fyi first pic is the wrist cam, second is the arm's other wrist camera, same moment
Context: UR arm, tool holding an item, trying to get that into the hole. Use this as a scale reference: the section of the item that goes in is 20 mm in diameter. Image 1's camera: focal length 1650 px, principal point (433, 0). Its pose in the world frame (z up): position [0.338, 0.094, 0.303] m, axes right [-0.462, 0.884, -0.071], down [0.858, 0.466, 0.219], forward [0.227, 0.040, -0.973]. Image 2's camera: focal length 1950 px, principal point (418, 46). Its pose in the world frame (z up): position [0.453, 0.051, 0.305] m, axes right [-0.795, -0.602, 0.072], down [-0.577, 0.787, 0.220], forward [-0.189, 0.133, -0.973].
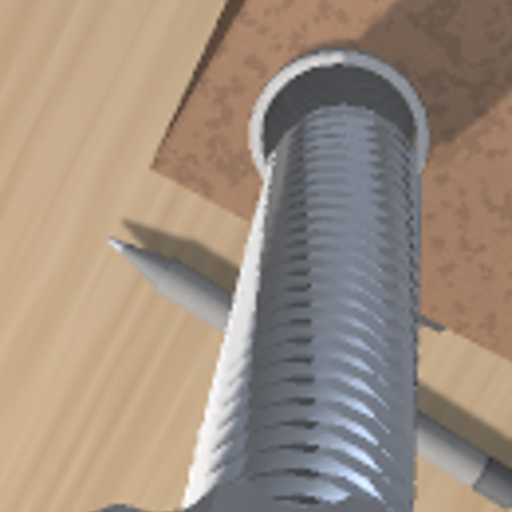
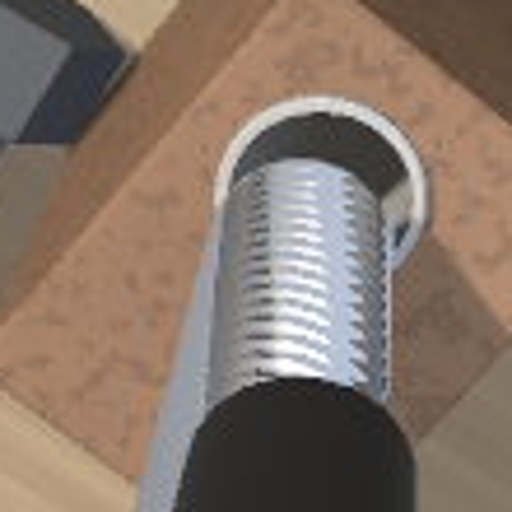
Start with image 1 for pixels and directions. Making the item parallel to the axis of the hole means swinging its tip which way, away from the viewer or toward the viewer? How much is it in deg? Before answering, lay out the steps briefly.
Tip at (345, 175)
50 mm back along its center line: (319, 366)
If it were straight, that would be at (319, 358)
The difference has a component of 8.5 px away from the viewer
At about 9.15 px/mm, that's 8.5 / 9.15 = 0.9 mm
Its back end leans asin(0.9 / 50) = 1° that way, so its tip points toward the viewer
Final answer: away, 1°

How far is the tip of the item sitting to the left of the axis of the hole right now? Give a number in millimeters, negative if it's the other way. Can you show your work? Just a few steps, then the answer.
Tip at (345, 175), hole at (339, 138)
Gap along the axis ≈ 9.4 mm
Pushed straight in, it lands at (348, 149)
Its miss has a component of 11.1 px to the right
Scale that way ≈ 7.48 px/mm
Offset = 11.1 / 7.48 = 1.5 mm
Final answer: -1.5

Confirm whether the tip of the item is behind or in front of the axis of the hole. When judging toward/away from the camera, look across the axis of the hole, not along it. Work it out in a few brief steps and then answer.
Image 1: tip at (345, 175), hole at (339, 138)
Image 2: tip at (302, 239), hole at (320, 200)
Let g be the gap along the axis, d the offset away from image 1's camera, and s the offset to the right in image 1
s ≈ 1.5 mm
In image 1 it looks 4.5 mm out along the axis: 0.34 g + 0.94 d - 0.01 s = 4.5
In image 2 it looks 4.4 mm out along the axis: 0.36 g - 0.22 d + 0.91 s = 4.4
Solving: g = 9.3 mm, d = 1.4 mm
Final answer: behind
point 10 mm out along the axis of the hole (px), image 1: (334, 165)
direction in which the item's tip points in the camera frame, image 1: [0.00, -0.28, 0.96]
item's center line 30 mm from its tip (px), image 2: (283, 359)
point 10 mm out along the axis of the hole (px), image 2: (318, 233)
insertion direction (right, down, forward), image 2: [-0.02, -0.28, 0.96]
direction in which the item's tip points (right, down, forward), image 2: [0.00, -0.28, 0.96]
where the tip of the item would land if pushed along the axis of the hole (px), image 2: (305, 208)

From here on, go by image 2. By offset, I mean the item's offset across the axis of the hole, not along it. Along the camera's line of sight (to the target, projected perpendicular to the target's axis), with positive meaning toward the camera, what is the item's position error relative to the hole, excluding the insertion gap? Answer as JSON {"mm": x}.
{"mm": -1.2}
